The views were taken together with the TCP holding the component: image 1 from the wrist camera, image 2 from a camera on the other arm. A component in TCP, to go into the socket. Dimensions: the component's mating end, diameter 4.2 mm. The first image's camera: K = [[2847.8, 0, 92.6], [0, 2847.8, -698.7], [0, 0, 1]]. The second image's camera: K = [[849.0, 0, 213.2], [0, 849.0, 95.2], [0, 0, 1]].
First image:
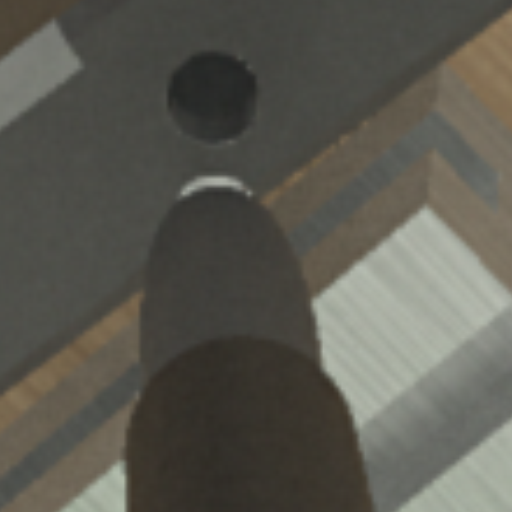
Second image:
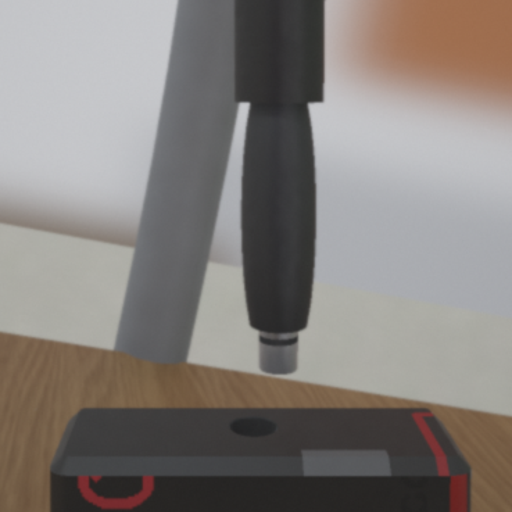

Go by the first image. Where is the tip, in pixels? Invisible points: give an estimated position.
[215, 215]
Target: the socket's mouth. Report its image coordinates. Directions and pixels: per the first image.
[213, 98]
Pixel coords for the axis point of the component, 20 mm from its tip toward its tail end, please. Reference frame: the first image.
[232, 369]
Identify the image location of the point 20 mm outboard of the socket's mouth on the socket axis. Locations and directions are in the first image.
[229, 228]
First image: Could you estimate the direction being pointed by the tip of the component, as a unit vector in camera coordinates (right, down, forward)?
[0.00, -0.02, 1.00]
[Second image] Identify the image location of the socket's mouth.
[253, 426]
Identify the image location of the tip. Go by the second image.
[278, 368]
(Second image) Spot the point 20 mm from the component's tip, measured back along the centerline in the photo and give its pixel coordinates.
[278, 182]
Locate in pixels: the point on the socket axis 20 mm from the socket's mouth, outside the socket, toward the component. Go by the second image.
[253, 233]
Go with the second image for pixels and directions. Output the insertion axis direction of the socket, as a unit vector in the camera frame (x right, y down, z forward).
[0.00, 1.00, 0.03]
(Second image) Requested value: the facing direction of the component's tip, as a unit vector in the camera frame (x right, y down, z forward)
[0.00, 1.00, 0.03]
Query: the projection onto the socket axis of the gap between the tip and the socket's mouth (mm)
4.8
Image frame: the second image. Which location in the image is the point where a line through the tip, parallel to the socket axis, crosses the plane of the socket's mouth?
[278, 412]
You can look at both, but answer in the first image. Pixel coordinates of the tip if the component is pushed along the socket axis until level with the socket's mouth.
[211, 184]
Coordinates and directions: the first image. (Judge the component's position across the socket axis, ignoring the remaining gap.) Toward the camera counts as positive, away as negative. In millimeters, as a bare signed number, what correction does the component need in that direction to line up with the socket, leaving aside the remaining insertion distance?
4.5
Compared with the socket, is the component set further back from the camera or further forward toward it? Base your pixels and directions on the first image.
Further back
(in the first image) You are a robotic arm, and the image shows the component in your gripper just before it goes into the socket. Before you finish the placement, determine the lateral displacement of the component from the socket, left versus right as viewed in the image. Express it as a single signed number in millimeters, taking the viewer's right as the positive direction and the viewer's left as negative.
-0.6 mm
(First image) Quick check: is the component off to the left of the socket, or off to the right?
It's off to the left.
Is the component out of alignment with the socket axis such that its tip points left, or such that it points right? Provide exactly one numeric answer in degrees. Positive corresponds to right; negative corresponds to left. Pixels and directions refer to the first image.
0.0
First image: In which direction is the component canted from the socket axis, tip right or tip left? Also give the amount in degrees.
0.0°
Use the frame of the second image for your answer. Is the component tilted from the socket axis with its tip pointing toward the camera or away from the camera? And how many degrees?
0.0°
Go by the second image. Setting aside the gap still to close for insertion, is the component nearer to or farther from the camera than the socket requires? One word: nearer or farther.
farther
